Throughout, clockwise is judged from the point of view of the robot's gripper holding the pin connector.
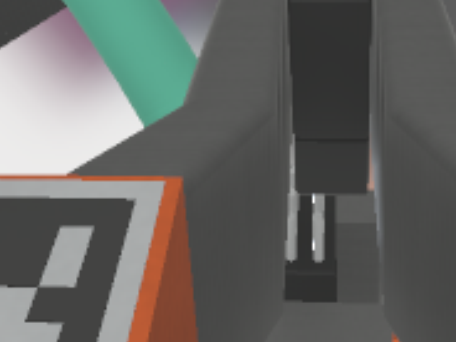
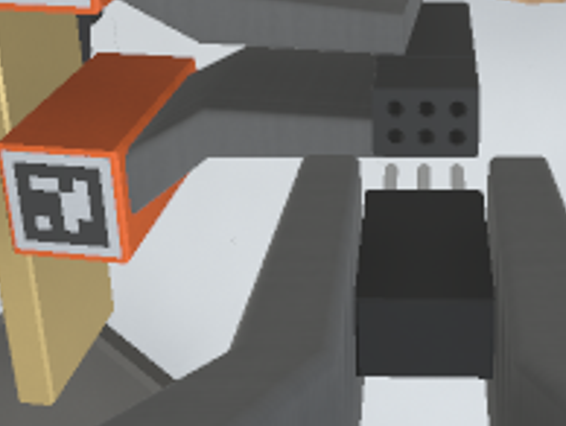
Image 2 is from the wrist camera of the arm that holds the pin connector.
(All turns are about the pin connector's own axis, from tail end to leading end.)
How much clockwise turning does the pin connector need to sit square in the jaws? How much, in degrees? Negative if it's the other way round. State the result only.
0
